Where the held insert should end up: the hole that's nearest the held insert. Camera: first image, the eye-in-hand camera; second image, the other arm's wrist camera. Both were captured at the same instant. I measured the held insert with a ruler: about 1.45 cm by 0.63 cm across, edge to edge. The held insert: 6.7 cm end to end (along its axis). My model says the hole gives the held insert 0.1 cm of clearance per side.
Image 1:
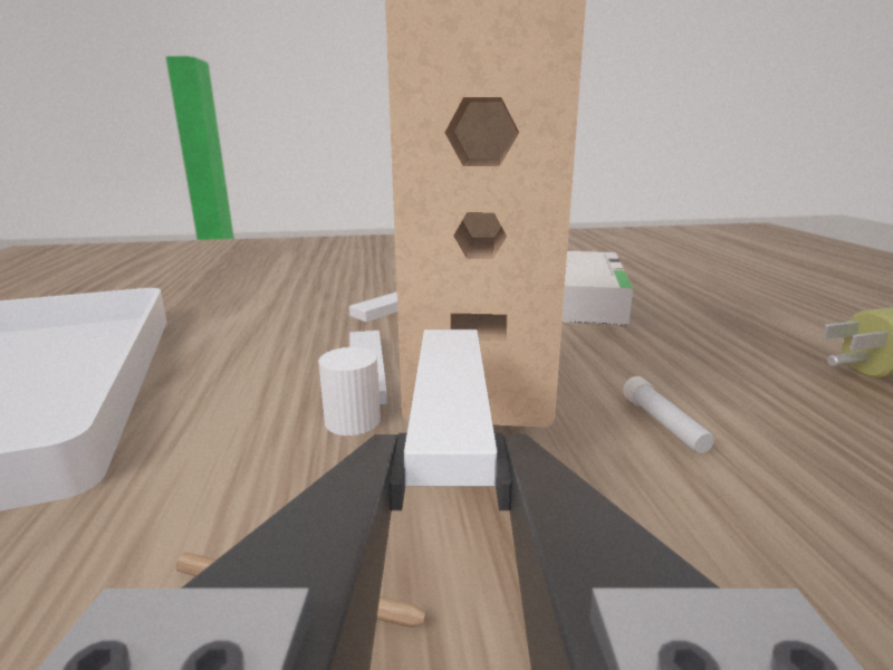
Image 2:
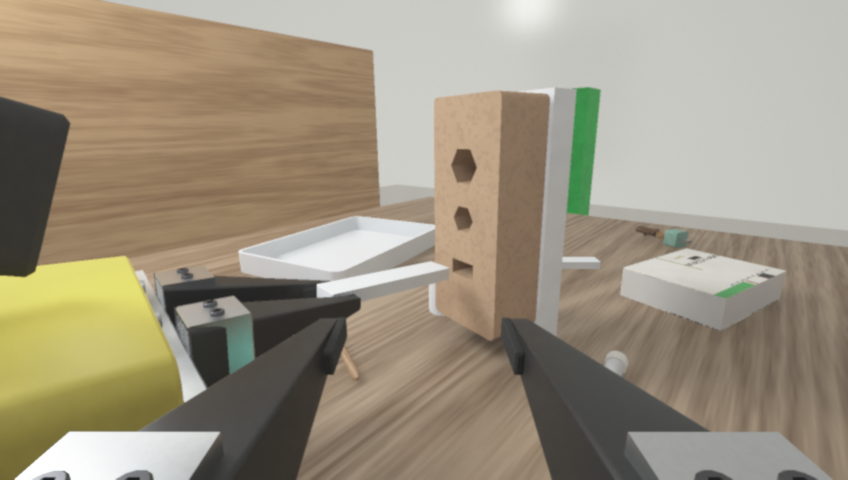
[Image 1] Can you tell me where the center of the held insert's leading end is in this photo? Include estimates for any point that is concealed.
[450, 340]

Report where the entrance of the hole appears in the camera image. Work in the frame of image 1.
[478, 327]

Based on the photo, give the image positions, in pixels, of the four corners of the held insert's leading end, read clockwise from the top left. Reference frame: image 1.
[424, 329], [476, 329], [476, 351], [424, 351]

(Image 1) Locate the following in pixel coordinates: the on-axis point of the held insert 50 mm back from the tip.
[450, 422]

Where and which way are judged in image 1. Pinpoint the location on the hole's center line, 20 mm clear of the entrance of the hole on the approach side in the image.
[475, 354]

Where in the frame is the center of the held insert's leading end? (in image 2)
[440, 270]

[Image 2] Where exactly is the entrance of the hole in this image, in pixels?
[462, 269]

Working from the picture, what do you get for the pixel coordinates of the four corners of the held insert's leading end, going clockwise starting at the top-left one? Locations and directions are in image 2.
[431, 261], [450, 267], [449, 279], [430, 272]

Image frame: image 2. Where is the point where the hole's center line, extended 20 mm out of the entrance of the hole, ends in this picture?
[432, 277]

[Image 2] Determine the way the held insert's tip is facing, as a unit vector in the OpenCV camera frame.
[0.75, -0.12, 0.65]

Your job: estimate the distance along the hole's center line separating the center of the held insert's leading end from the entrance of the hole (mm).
9.1 mm

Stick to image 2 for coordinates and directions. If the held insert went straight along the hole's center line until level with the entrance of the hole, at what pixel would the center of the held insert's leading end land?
[453, 266]

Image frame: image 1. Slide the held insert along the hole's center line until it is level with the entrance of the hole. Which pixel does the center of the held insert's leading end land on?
[453, 328]

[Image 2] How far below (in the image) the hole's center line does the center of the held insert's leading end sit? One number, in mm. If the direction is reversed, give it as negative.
-2.5

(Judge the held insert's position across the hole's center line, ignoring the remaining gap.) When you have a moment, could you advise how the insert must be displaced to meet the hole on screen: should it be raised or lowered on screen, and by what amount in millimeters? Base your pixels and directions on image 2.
Lowered, 2.5 mm

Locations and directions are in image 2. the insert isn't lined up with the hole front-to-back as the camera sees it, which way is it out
back, away from the camera

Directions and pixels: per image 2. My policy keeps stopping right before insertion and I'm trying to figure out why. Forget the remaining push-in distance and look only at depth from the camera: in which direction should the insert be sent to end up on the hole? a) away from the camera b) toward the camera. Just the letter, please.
b

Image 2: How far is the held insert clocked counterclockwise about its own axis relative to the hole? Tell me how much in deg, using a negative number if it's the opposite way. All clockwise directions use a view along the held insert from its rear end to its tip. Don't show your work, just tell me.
0

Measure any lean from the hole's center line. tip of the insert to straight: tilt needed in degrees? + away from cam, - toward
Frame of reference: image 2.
-6°

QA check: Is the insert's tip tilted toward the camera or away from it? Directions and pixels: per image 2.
The tip is tilted 6° away from the camera.

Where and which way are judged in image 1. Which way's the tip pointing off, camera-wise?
Away from the camera.

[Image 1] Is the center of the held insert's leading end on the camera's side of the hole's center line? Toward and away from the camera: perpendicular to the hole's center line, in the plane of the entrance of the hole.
no

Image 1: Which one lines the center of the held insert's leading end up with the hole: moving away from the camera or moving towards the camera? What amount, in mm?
towards, 1.9 mm
